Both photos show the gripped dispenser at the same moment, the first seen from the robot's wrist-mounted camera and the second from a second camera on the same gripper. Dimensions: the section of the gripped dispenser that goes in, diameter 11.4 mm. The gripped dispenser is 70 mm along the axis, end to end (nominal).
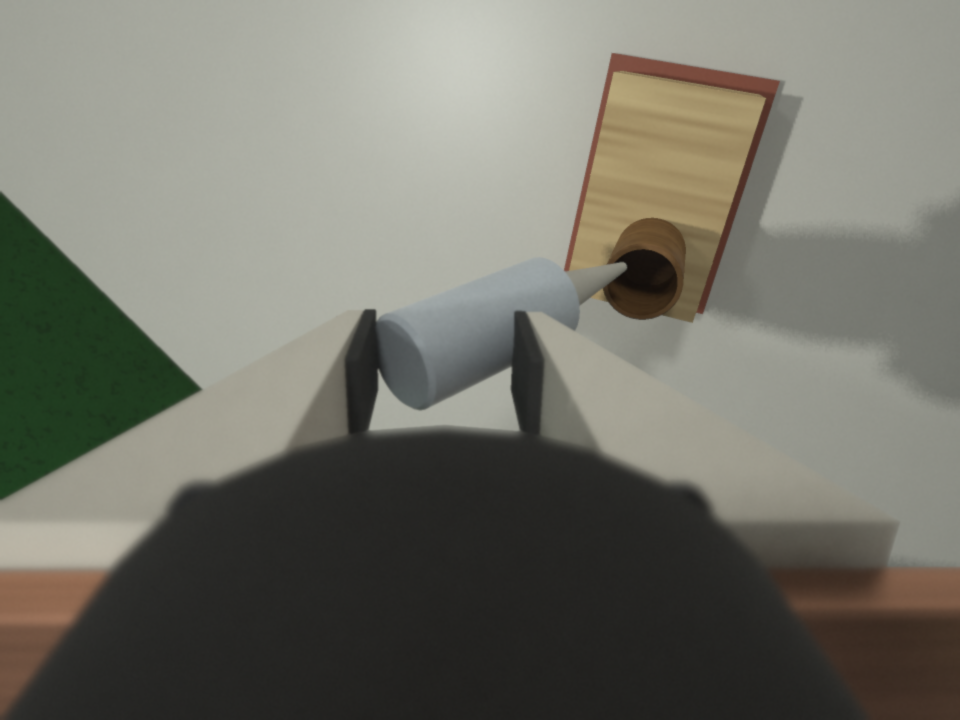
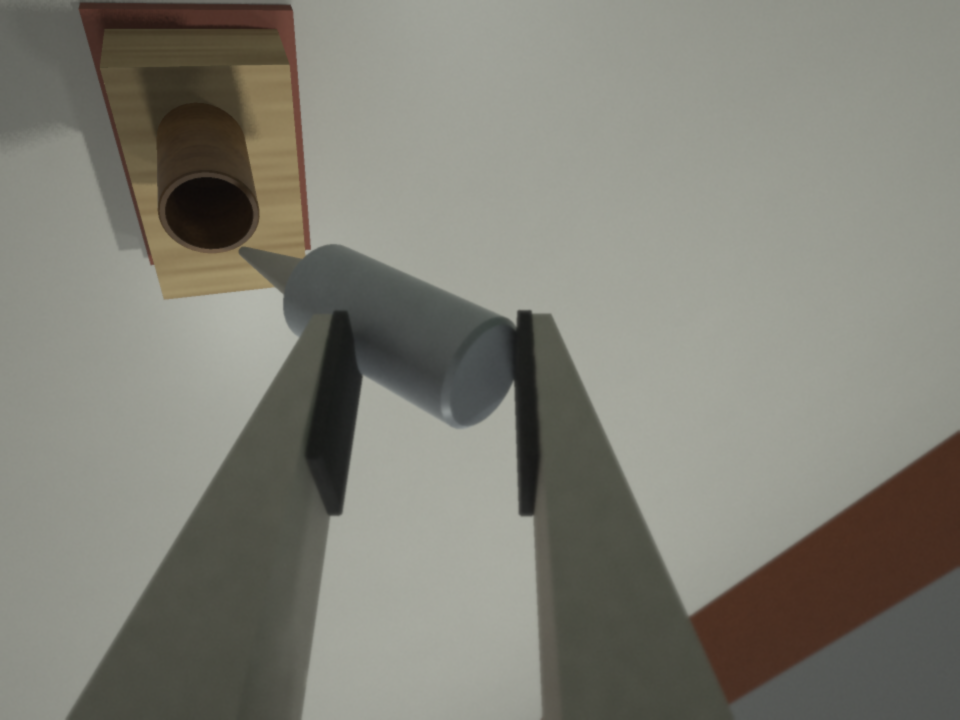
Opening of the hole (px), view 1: (641, 282)
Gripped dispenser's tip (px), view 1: (623, 266)
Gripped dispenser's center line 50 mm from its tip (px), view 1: (476, 330)
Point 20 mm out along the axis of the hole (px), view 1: (635, 306)
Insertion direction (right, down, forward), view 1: [0.30, -0.40, 0.87]
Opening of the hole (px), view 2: (210, 214)
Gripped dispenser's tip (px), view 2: (243, 251)
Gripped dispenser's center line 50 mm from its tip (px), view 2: (401, 332)
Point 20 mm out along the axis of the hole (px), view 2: (216, 268)
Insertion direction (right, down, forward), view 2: [-0.32, -0.69, 0.66]
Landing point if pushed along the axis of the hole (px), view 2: (240, 232)
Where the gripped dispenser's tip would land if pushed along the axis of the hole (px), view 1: (625, 259)
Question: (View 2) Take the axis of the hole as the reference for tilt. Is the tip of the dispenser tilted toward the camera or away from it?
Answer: away
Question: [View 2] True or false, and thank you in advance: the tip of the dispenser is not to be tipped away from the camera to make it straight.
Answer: True
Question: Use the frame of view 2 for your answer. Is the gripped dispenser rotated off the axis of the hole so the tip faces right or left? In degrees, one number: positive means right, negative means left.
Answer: -30
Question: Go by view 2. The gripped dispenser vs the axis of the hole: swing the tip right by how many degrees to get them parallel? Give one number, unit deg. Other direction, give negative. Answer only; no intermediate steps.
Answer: 30
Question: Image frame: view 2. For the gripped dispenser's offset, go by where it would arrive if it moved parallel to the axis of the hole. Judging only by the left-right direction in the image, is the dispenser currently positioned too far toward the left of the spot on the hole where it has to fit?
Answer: No
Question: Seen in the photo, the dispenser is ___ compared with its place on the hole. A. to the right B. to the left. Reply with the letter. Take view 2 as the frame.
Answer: A
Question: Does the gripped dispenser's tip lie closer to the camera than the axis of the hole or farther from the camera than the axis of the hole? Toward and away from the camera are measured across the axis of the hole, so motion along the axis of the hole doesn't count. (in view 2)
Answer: Farther
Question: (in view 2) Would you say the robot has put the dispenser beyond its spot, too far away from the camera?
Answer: Yes
